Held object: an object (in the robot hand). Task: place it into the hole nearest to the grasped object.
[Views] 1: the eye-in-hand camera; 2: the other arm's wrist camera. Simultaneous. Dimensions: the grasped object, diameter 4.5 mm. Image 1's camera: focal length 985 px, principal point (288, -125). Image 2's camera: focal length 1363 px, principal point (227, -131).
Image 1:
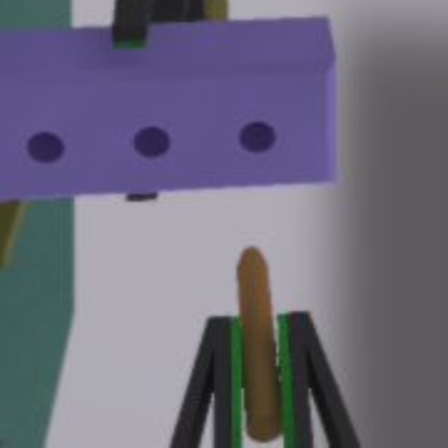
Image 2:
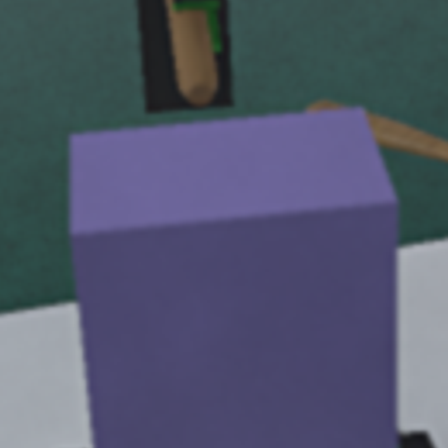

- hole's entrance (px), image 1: (257, 137)
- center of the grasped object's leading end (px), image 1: (251, 254)
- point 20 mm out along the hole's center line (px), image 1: (261, 217)
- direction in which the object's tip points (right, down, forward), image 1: [-0.09, -0.37, 0.93]
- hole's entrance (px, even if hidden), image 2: (211, 241)
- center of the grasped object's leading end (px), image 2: (200, 94)
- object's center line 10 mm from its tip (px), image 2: (193, 49)
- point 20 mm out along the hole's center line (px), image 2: (193, 126)
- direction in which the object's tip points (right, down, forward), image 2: [0.10, 0.39, -0.92]
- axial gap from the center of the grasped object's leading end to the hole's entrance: 29 mm
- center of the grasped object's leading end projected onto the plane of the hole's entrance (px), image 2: (226, 254)
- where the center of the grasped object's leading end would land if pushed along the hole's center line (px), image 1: (247, 131)
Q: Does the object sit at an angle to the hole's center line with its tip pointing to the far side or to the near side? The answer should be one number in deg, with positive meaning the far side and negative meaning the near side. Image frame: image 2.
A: 2
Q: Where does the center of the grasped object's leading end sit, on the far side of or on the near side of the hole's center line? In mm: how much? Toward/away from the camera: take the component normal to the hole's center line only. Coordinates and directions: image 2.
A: 2 mm to the far side
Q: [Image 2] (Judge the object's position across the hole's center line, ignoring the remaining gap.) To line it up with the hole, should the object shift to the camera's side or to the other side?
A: the camera's side
